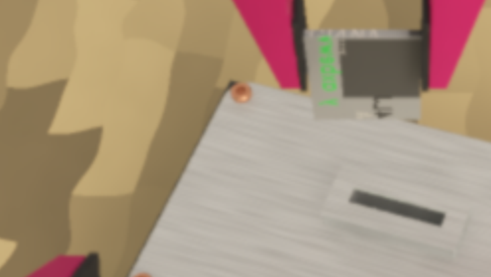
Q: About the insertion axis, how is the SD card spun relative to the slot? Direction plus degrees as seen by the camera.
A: CCW 20°
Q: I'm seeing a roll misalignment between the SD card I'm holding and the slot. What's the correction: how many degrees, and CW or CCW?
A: 20° CW
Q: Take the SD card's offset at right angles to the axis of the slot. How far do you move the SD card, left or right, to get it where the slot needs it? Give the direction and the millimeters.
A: 2.6 mm right
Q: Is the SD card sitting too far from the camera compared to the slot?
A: No
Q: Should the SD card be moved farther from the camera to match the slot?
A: Yes
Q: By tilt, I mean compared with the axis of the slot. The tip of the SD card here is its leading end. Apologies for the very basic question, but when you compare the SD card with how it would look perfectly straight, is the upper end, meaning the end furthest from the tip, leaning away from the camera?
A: No
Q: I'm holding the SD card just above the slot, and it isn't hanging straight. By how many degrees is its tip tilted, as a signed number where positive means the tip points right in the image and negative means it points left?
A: -5°
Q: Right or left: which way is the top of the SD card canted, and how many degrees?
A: Right, 5 degrees
